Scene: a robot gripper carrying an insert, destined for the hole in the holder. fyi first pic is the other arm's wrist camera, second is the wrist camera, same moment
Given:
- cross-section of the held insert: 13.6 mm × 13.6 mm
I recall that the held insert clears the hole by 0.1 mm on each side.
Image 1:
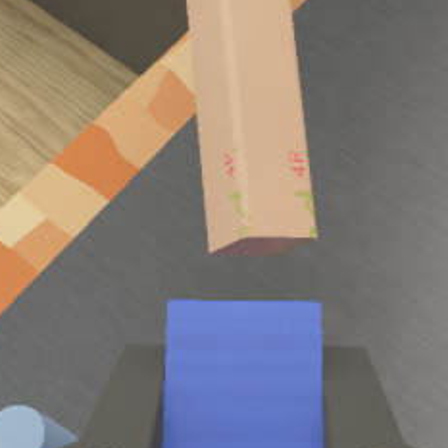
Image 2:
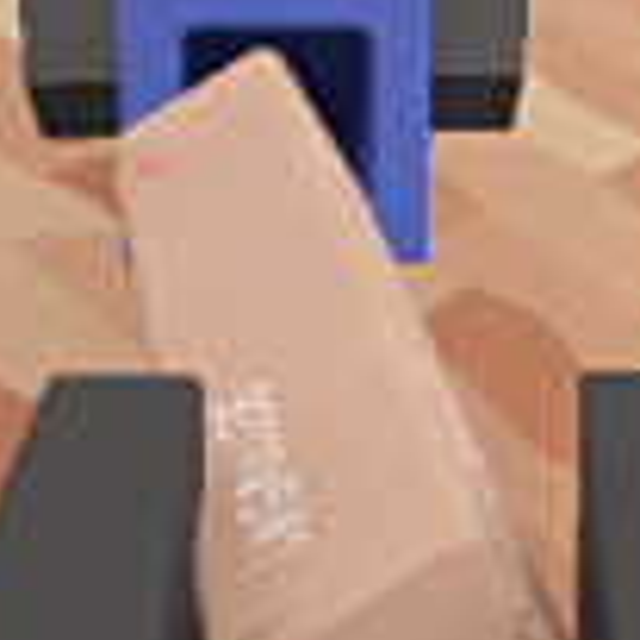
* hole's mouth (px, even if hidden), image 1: (245, 315)
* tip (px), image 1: (262, 246)
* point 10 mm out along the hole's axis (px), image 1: (245, 253)
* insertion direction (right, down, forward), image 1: [-0.01, 0.96, -0.27]
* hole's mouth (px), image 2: (275, 122)
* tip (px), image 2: (236, 175)
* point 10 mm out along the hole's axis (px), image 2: (275, 167)
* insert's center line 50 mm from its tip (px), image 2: (319, 424)
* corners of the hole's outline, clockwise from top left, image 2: (178, 32), (369, 29), (371, 210), (182, 214)
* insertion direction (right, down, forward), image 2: [-0.05, -0.25, 0.97]
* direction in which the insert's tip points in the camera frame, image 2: [-0.15, -0.18, 0.97]
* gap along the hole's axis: 11 mm
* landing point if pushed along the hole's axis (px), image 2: (238, 124)
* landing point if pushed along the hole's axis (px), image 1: (262, 315)
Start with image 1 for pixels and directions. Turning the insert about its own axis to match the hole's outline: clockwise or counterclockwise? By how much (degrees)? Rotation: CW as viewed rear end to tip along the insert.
clockwise, 29°
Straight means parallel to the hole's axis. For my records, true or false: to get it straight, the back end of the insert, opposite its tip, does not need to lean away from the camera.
False
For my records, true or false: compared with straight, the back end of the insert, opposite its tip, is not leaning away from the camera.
True
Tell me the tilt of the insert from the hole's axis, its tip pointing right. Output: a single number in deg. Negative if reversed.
6
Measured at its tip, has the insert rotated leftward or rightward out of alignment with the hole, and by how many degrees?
Rightward, 6°
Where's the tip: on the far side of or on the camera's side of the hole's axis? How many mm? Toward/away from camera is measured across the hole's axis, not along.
0 mm
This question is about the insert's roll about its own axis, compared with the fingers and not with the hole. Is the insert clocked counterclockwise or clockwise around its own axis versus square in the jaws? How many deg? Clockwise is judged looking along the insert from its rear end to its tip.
counterclockwise, 30°
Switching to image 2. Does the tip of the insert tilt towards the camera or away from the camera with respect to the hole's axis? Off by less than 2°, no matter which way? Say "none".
away
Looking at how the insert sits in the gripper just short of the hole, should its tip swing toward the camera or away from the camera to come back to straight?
Its tip should swing 4° toward the camera.
